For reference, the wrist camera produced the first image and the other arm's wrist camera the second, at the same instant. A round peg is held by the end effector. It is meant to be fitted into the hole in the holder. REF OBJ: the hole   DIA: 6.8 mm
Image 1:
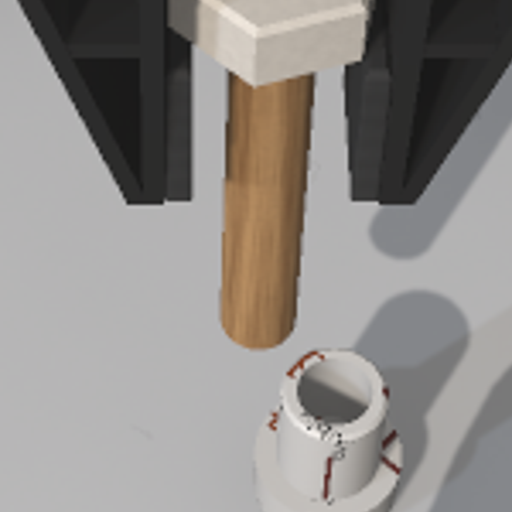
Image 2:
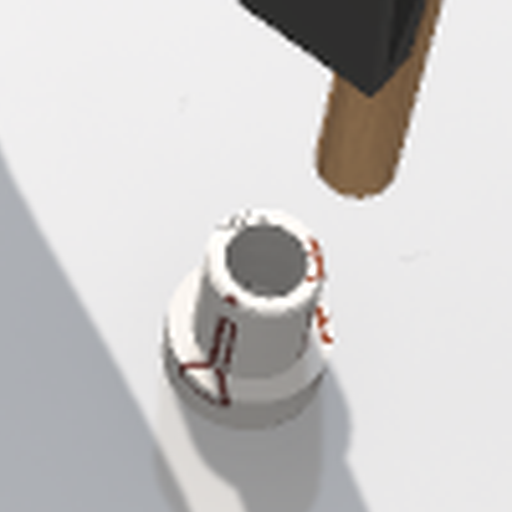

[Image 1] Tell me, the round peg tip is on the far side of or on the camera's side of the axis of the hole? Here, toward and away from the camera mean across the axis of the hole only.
Far side
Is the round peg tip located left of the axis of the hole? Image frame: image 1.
Yes
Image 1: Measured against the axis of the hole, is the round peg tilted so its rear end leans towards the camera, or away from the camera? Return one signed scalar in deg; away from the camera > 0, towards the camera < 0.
-1
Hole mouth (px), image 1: x=334, y=391
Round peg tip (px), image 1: x=258, y=317
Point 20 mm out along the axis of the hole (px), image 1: x=348, y=265
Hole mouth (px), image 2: x=266, y=260
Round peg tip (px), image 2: x=355, y=162
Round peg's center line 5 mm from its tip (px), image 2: x=364, y=128
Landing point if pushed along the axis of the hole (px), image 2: x=340, y=218
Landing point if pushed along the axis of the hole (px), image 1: x=255, y=370
